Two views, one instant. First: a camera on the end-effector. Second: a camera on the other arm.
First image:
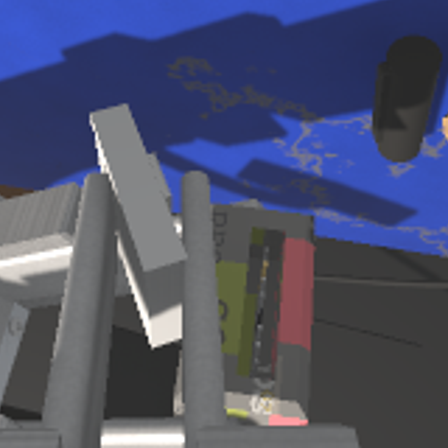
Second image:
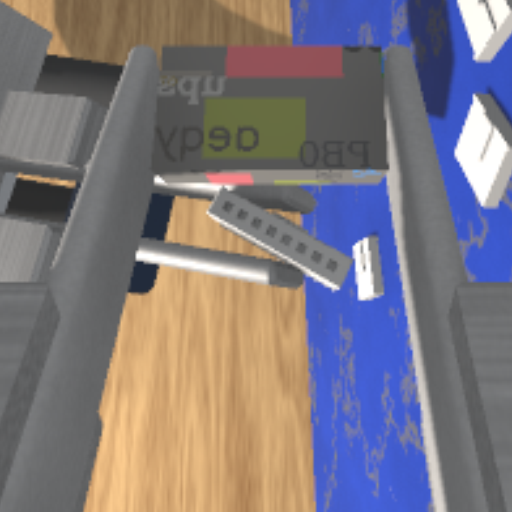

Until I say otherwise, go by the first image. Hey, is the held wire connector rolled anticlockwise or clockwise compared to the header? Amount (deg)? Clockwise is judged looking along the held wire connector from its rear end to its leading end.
anticlockwise, 28°
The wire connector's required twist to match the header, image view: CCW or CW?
CW
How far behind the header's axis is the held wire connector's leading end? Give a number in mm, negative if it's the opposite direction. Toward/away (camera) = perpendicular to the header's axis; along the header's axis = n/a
4.0
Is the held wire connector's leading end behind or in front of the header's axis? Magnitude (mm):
behind, 4.0 mm
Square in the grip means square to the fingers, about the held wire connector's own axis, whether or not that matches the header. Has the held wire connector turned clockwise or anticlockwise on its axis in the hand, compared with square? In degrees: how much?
anticlockwise, 19°
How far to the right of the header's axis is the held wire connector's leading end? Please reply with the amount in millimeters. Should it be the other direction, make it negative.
-20.8
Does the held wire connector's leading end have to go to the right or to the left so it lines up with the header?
right
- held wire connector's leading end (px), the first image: (143, 273)
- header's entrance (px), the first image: (262, 298)
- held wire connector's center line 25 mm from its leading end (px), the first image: (136, 194)
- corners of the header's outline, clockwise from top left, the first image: (251, 226), (285, 231), (275, 381), (236, 375)
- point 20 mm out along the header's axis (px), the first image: (273, 239)
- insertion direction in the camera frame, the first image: [0.02, 0.62, 0.79]
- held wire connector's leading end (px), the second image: (278, 235)
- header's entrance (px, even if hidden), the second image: (272, 118)
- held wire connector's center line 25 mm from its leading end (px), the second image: (282, 243)
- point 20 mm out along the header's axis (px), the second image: (275, 142)
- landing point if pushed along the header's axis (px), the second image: (278, 235)
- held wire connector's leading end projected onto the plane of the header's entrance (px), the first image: (143, 273)
